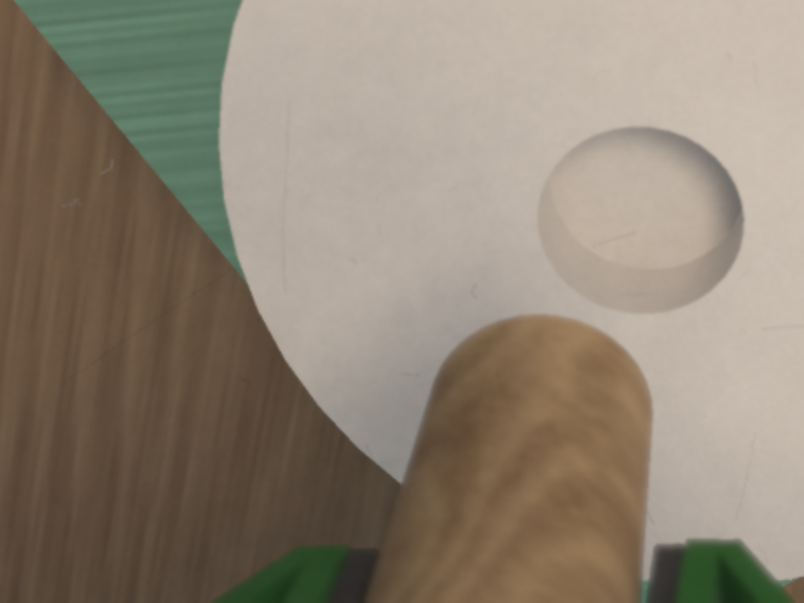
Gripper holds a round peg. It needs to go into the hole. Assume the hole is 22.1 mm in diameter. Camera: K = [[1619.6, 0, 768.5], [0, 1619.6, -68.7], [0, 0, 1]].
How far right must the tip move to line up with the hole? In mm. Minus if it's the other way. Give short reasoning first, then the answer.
Tip at x=542, y=408, hole at x=640, y=222
Gap along the axis ≈ 42.1 mm
Pushed straight in, it lands at x=598, y=182
Its miss has a component of 49.8 px left
Scale that way ≈ 9.42 px/mm
Offset = 49.8 / 9.42 = 5.3 mm
Answer: 5.3

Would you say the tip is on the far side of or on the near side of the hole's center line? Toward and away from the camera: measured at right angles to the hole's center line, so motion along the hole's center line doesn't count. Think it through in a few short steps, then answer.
Tip at x=542, y=408, hole at x=640, y=222
Gap along the axis ≈ 42.1 mm
Pushed straight in, it lands at x=598, y=182
Its miss has a component of 30.6 px to the near side
Scale that way ≈ 8.54 px/mm
Offset = 30.6 / 8.54 = 3.6 mm
Answer: Near side

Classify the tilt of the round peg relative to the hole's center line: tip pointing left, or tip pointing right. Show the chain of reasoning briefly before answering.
Tip at x=542, y=408
20 mm back along its center line: x=512, y=569
If it were straight, that would be at x=501, y=573
The difference has a component of 10.1 px right
At about 14.5 px/mm, that's 10.1 / 14.5 = 0.7 mm
Its back end leans asin(0.7 / 20) = 2° that way, so its tip points left
Answer: Left

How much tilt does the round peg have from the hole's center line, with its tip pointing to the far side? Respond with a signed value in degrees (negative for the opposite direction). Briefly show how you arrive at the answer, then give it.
If it were straight, the round peg would be seen about 34° from end-on
It's seen about 33° from end-on
Its back end leans 34 - 33 = 1° to the near side, so its tip points to the far side
Answer: 1
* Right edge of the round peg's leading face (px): x=640, y=425
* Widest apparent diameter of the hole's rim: 207 px
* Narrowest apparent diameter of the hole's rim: 185 px
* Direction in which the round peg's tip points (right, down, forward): [-0.03, -0.27, 0.96]
